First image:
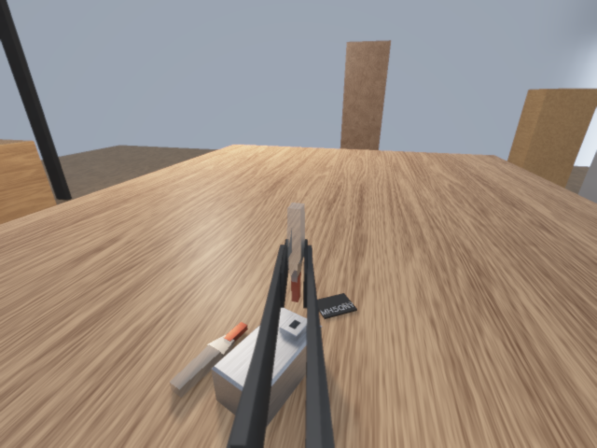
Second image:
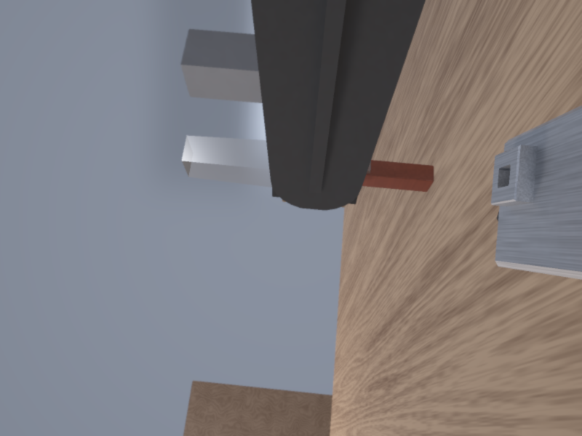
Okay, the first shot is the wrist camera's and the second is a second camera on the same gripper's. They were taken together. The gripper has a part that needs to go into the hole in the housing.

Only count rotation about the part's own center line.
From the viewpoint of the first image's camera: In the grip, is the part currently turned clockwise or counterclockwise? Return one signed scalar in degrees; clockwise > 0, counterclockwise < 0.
+13
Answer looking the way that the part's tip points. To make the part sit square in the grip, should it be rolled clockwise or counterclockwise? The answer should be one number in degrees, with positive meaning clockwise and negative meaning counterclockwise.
-13
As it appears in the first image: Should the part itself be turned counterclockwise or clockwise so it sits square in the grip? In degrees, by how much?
counterclockwise, 13 deg
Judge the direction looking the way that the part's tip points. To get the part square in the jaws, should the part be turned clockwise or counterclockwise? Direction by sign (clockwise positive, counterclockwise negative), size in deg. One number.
-13
